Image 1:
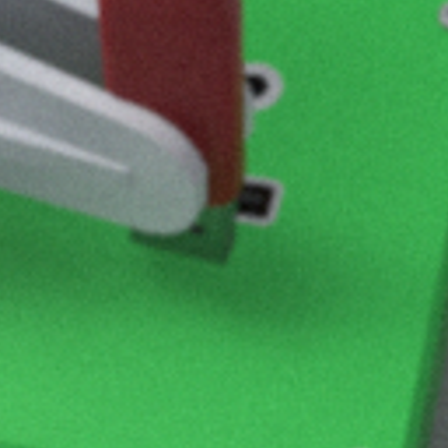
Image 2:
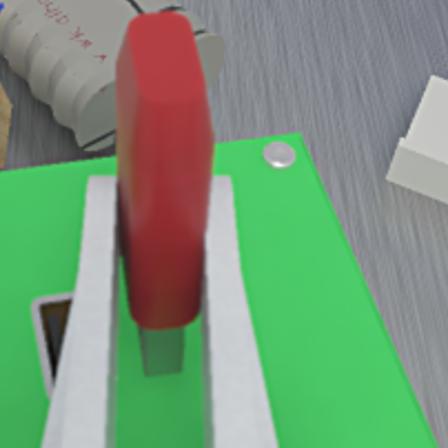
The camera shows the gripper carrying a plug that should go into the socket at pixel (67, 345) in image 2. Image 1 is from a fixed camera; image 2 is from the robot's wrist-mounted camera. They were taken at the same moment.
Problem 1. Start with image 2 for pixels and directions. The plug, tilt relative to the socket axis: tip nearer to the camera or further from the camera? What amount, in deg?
Further, 1°
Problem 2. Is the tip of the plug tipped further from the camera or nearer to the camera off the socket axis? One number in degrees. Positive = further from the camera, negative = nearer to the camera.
+1
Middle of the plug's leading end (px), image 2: (156, 330)
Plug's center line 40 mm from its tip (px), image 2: (163, 100)
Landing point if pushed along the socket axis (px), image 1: (185, 259)
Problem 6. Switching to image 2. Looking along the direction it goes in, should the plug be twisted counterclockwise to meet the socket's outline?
Yes.
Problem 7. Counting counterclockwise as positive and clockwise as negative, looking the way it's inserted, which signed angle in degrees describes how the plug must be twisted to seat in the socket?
5°
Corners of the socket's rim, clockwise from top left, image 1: (176, 170), (276, 186), (267, 220), (166, 203)
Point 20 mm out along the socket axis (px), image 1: (214, 90)
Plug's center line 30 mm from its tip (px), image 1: (173, 64)
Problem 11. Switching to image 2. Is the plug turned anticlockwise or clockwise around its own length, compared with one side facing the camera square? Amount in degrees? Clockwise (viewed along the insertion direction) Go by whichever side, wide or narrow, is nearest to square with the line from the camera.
Anticlockwise, 10°
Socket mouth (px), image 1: (221, 195)
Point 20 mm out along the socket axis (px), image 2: (72, 246)
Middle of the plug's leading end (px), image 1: (183, 240)
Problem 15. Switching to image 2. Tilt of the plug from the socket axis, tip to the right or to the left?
Right
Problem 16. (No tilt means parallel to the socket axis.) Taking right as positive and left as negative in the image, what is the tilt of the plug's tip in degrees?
4°
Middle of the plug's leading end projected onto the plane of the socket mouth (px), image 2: (153, 347)
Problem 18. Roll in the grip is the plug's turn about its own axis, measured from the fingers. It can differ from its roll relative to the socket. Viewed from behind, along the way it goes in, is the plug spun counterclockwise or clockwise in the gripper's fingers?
counterclockwise
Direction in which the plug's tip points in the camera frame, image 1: [0.03, 0.63, 0.78]
